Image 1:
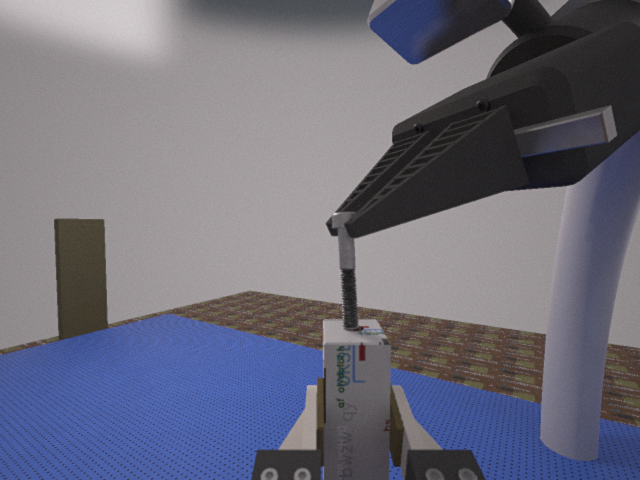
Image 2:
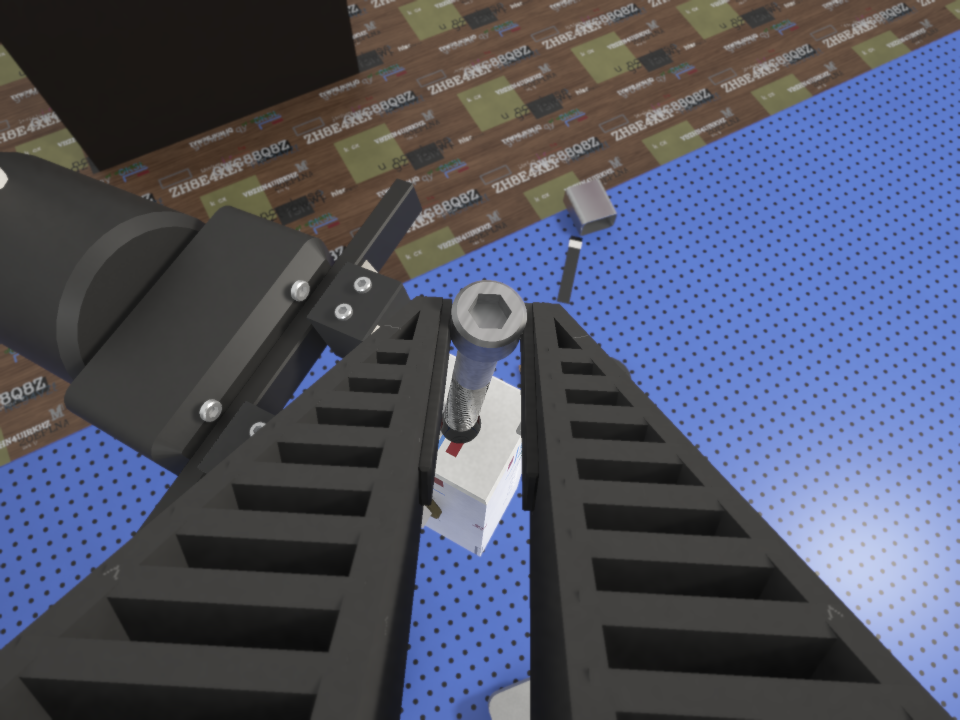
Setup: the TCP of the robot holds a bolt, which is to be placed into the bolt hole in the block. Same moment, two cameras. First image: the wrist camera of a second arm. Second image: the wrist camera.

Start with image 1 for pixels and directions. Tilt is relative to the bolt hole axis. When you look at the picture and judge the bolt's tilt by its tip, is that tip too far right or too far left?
The tip is too far right.

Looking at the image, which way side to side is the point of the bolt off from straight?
Right

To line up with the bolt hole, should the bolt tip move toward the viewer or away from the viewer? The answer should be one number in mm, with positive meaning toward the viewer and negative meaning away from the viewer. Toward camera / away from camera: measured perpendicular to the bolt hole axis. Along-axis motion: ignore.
-1
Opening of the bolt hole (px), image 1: (353, 328)
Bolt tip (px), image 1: (350, 327)
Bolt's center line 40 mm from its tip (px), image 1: (345, 216)
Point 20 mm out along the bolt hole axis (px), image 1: (354, 273)
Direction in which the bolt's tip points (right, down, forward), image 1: [0.05, 1.00, -0.02]
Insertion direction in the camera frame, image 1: [0.00, 1.00, 0.06]
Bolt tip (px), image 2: (460, 416)
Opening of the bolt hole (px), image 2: (460, 423)
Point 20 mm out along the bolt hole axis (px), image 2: (458, 383)
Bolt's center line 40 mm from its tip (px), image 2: (489, 314)
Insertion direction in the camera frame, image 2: [-0.01, 0.39, 0.92]
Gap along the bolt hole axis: 0 mm
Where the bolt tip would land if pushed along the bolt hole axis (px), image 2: (460, 416)
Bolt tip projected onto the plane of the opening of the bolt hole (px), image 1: (350, 328)
